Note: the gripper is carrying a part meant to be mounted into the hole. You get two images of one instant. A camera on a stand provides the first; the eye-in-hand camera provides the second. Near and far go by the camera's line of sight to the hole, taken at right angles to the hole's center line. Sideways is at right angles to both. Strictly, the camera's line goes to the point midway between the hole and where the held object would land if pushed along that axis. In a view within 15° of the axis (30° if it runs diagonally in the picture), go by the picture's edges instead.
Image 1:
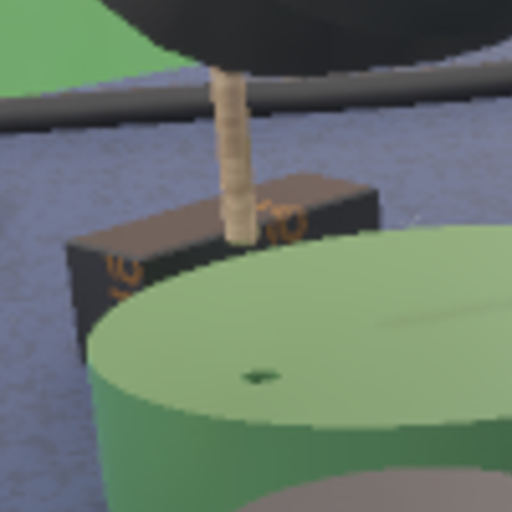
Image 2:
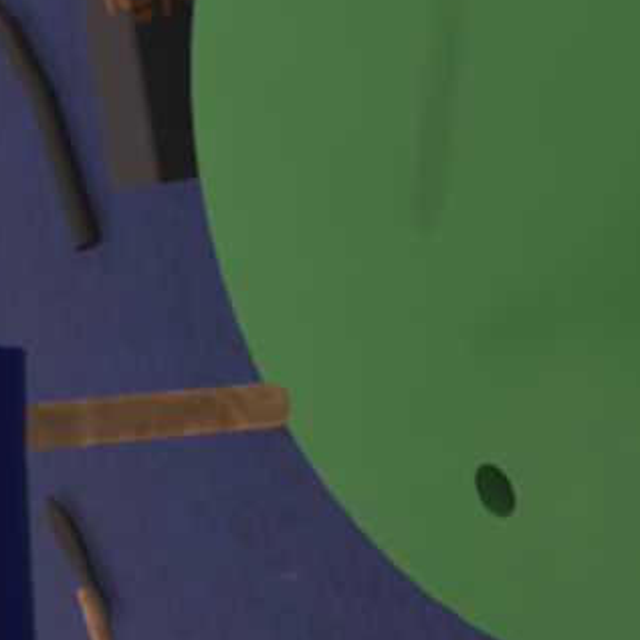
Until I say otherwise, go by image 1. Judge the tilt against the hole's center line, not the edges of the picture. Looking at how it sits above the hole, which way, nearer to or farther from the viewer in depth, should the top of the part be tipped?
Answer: Toward the viewer

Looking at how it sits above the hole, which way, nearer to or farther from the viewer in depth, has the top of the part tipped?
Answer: Away from the viewer

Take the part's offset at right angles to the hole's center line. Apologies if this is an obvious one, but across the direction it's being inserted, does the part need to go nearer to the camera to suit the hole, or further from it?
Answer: nearer

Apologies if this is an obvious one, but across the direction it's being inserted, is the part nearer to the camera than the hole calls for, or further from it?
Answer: further

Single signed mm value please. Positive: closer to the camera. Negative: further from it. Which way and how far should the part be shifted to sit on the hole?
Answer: 15.9
